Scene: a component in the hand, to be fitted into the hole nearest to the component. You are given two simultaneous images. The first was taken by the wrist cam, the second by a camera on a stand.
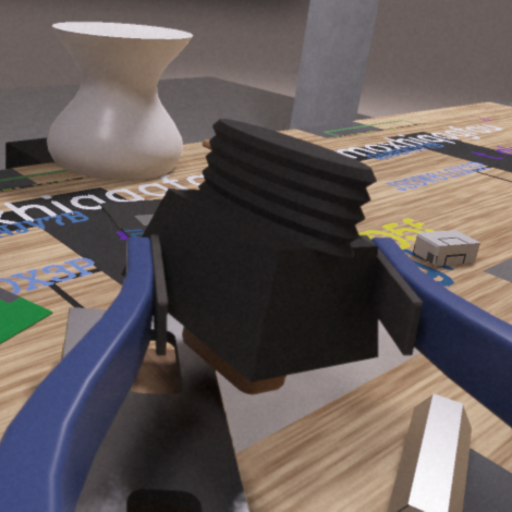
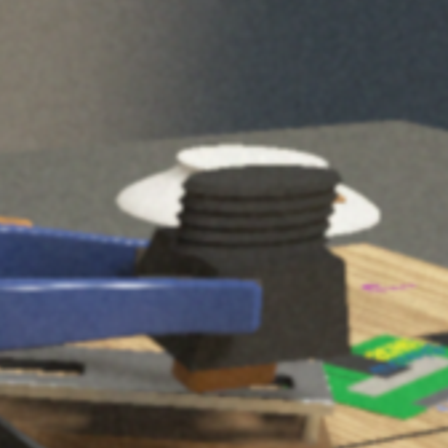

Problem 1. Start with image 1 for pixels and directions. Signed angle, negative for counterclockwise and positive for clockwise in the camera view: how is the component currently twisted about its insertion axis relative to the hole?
-31°
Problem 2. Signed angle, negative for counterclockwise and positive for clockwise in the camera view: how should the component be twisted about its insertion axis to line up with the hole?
31°
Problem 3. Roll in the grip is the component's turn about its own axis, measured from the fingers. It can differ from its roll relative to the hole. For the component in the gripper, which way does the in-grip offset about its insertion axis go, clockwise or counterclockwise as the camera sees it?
counterclockwise
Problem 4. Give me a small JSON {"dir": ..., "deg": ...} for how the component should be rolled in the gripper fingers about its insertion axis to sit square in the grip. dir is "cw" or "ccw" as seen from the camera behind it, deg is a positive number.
{"dir": "cw", "deg": 31}
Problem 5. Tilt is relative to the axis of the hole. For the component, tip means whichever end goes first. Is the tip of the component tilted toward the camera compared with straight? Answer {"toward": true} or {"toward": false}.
{"toward": true}
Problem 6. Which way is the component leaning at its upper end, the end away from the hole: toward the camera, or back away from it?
Back away from it
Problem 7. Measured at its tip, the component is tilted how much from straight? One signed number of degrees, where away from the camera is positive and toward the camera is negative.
-5°
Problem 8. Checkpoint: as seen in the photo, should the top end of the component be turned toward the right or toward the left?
left
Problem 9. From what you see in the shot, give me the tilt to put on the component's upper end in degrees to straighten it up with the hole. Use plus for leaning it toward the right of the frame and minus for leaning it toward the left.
-6°
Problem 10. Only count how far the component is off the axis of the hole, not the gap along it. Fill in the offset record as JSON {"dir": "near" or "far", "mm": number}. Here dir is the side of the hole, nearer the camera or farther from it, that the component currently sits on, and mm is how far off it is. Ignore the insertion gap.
{"dir": "near", "mm": 4.1}
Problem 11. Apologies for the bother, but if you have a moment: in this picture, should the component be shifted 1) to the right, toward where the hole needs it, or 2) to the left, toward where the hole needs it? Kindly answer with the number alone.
2
